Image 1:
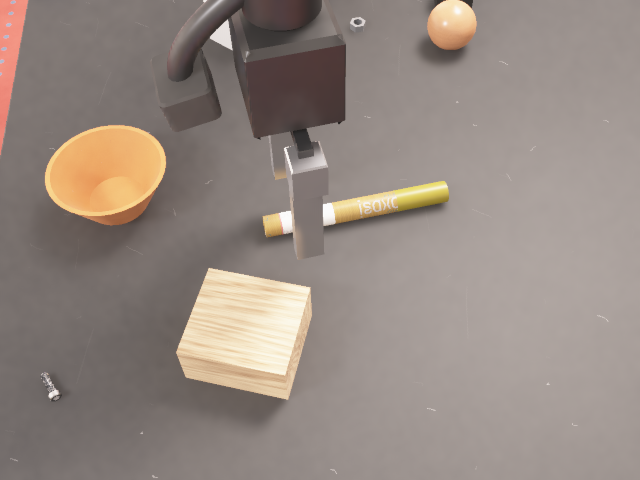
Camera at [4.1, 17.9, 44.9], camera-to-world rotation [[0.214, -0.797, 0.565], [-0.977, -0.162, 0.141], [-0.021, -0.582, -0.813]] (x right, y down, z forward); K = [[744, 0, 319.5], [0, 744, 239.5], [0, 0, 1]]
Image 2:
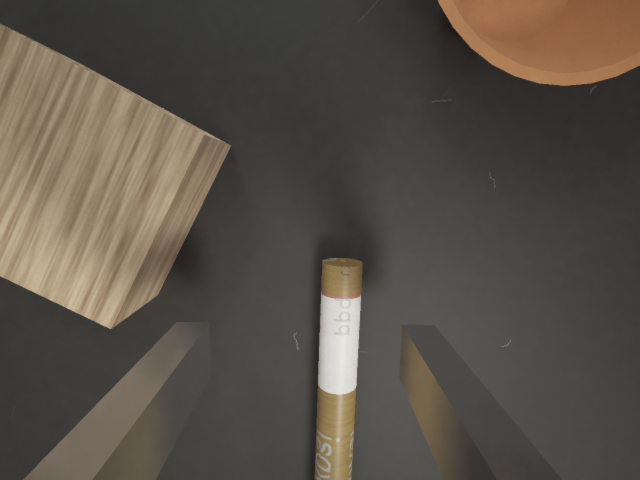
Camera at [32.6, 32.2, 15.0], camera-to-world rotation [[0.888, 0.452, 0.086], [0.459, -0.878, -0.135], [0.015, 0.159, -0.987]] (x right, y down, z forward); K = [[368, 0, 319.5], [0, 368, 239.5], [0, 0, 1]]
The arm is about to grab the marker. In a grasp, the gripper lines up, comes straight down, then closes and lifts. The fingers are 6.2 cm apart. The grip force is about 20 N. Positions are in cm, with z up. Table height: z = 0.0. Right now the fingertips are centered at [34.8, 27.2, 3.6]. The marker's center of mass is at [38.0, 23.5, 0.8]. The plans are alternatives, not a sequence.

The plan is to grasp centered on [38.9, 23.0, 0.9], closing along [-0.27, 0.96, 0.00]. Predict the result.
A finger hits the marker on the way in.

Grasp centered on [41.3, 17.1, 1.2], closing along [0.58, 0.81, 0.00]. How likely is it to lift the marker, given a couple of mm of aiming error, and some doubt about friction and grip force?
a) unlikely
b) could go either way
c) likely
a

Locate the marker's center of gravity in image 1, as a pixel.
[356, 208]

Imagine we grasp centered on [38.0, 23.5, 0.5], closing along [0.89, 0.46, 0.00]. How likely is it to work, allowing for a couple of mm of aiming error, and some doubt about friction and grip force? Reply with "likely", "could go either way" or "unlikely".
likely

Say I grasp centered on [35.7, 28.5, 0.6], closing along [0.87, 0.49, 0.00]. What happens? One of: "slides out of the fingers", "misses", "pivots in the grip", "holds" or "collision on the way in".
holds

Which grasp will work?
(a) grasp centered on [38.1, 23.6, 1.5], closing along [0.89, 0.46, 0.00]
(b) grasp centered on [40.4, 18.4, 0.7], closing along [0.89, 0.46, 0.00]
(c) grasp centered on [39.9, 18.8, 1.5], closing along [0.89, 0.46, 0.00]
(b)
